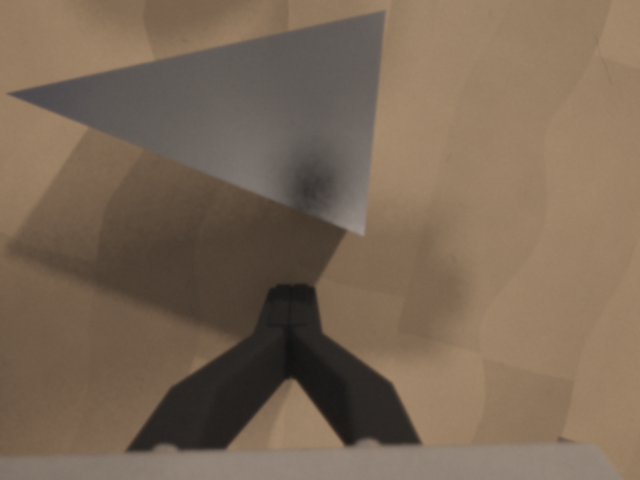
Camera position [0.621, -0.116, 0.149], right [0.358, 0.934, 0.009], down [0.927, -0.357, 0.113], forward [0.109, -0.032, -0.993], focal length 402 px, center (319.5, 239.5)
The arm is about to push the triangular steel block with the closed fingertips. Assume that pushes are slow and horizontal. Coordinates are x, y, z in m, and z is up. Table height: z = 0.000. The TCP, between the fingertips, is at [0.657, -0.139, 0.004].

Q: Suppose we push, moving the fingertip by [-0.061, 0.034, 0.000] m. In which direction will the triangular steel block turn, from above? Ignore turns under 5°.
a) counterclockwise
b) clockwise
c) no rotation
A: a
